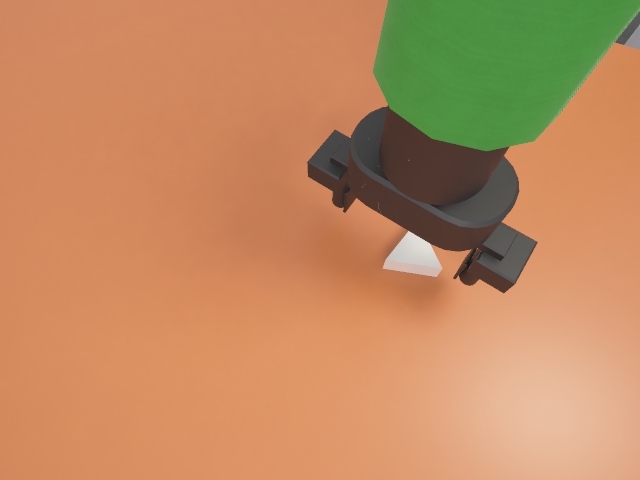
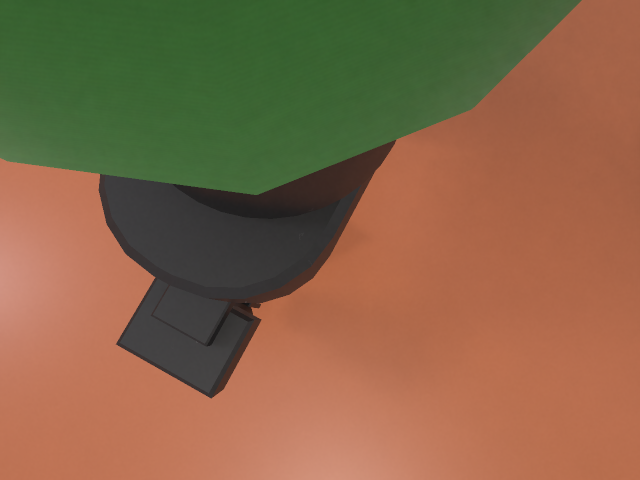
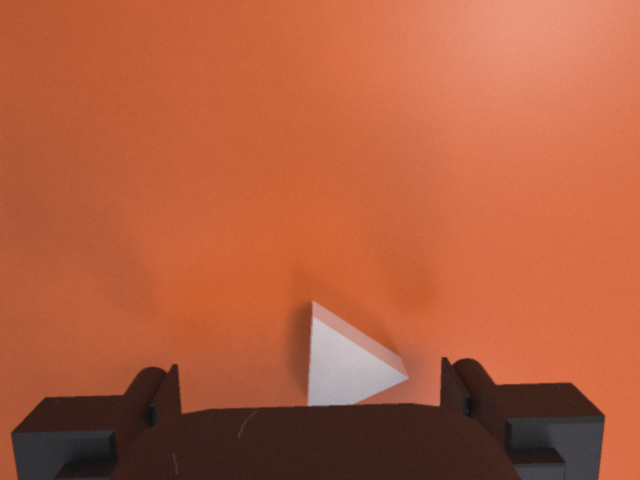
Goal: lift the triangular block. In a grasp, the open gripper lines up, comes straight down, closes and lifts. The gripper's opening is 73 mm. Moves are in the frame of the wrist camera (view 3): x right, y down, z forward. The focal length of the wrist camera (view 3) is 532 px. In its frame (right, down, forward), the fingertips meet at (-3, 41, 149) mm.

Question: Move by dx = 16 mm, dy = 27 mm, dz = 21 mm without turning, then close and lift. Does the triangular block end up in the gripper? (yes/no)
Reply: no

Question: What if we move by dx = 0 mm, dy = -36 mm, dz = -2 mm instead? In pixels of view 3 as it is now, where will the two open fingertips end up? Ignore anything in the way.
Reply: (178, 262) and (441, 256)

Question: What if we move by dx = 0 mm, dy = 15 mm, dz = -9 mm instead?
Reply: (171, 455) and (447, 447)

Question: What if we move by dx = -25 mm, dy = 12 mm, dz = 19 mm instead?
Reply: (117, 410) and (349, 403)

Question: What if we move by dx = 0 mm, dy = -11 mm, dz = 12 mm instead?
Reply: (190, 341) and (431, 334)

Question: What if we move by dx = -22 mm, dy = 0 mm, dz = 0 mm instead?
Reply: (101, 389) and (362, 382)
